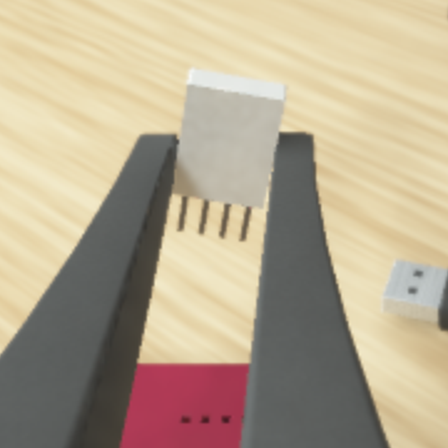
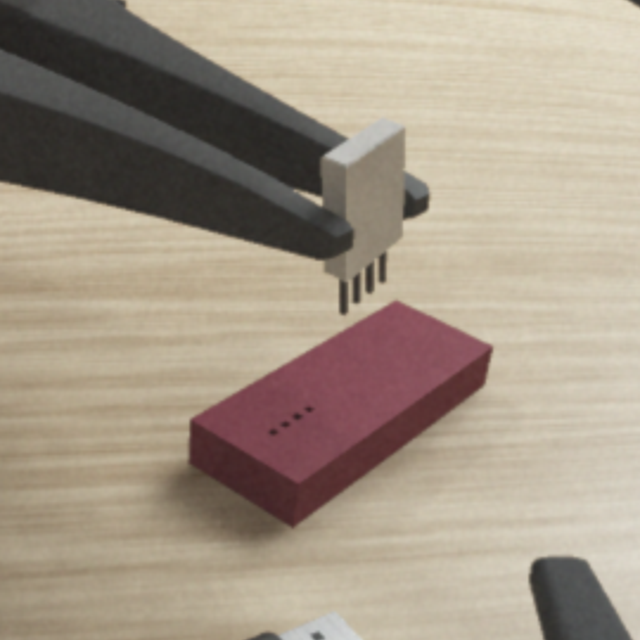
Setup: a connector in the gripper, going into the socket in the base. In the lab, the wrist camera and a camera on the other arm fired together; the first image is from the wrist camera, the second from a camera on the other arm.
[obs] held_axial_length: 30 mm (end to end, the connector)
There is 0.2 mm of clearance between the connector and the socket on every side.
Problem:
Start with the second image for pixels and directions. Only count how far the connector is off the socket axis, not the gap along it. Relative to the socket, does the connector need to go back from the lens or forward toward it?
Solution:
Back from the lens, 7 mm.

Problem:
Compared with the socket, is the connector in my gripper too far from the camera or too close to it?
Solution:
It's too close to the camera.

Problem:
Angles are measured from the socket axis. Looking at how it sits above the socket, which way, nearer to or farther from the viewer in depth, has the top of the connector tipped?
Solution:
Toward the viewer

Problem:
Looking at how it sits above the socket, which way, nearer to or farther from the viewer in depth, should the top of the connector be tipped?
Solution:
Away from the viewer

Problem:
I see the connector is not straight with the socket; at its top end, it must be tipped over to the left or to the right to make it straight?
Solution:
It must be tipped to the right.

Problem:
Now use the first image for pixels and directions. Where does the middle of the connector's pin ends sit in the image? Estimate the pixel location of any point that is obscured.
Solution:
[211, 234]

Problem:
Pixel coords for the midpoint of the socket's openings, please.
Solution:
[216, 419]

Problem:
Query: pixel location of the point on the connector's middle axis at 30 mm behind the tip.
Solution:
[238, 83]

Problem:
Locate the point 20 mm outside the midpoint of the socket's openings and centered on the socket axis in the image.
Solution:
[208, 335]

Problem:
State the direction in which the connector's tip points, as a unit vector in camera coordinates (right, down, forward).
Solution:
[-0.19, 0.85, 0.49]

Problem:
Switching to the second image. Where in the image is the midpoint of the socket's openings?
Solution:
[291, 420]

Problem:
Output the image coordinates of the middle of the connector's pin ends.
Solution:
[363, 297]

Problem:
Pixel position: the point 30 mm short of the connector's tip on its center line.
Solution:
[364, 140]

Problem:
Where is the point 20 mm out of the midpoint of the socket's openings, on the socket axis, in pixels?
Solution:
[301, 328]

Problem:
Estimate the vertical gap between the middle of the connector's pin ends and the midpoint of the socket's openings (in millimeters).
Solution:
31 mm

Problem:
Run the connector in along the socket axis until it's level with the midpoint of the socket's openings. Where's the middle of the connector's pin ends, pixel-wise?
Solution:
[340, 448]

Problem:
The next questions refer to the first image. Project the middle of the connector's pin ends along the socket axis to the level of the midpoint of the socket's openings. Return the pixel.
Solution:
[223, 367]

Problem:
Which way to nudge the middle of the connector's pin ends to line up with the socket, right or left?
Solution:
left

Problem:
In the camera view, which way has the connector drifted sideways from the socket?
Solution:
To the right
